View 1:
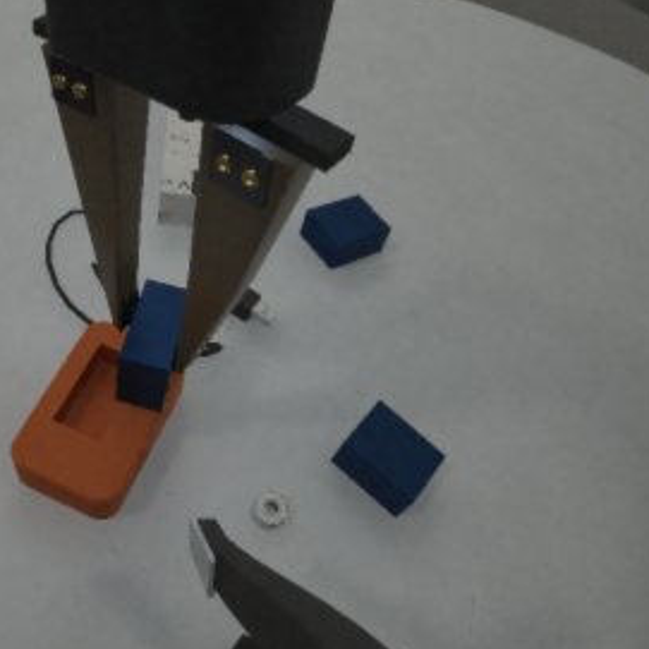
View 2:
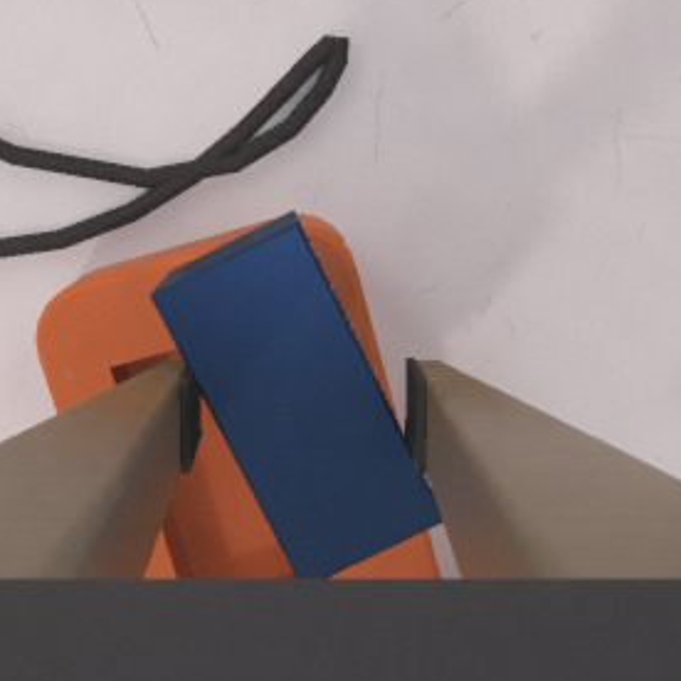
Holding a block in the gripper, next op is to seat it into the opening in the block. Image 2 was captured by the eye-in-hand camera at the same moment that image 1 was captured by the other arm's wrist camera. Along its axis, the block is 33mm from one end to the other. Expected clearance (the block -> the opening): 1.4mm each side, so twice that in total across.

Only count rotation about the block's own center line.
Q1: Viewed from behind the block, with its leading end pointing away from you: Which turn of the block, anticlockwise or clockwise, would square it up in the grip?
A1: Clockwise

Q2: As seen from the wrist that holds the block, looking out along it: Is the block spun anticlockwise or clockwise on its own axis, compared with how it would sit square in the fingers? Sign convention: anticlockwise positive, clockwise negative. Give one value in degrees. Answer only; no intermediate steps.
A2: +26.3

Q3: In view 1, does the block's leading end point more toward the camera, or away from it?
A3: Away
